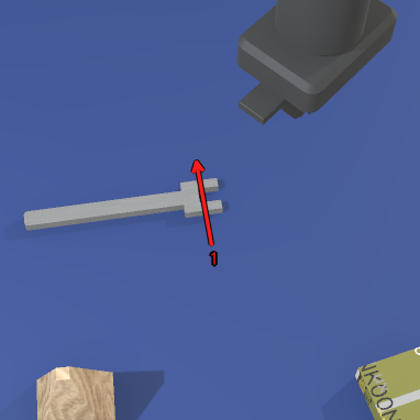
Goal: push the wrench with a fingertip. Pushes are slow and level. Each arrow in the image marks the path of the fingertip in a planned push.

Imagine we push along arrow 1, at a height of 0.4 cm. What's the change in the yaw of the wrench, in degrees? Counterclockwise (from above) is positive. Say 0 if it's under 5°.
34
